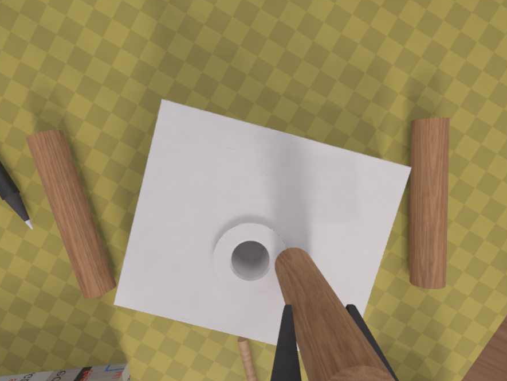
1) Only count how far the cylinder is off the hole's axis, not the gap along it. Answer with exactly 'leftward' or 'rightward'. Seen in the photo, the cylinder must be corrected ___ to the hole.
leftward
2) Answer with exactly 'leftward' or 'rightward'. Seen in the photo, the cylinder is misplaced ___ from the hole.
rightward
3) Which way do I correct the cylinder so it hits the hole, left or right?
left
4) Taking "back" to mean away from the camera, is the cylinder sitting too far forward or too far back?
too far back
